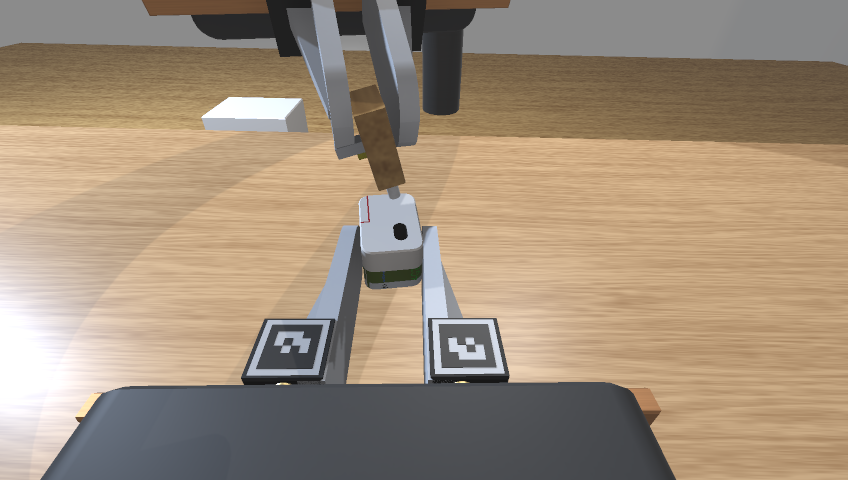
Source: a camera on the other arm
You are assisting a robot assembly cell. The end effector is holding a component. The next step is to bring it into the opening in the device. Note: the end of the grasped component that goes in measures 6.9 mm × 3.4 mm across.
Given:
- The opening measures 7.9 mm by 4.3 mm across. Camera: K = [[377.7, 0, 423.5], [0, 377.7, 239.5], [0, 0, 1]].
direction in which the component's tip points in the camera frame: [0.19, 0.72, 0.67]
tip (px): [393, 192]
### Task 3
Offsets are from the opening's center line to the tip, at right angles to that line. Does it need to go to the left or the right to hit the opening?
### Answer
right
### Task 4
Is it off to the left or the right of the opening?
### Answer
left
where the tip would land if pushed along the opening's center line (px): [394, 235]
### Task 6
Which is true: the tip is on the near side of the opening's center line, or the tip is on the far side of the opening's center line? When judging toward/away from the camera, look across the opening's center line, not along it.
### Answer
near side
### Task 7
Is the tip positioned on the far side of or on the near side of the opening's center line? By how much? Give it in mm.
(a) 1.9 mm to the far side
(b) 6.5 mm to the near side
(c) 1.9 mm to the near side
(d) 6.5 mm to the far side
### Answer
c
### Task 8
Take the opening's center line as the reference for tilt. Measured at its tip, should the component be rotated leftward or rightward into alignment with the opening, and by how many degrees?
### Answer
Leftward, 13°
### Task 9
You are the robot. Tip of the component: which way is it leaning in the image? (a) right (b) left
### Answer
a
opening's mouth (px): [400, 231]
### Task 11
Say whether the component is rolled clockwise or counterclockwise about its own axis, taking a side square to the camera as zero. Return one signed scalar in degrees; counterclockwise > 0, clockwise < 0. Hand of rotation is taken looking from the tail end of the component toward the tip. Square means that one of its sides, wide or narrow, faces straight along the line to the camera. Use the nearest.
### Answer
1
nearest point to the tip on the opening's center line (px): [400, 188]
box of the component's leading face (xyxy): [387, 185, 400, 199]
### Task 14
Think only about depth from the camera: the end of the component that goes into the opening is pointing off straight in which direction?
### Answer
Toward the camera
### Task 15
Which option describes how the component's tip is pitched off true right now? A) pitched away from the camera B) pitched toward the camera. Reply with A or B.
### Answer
B
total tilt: 14 degrees
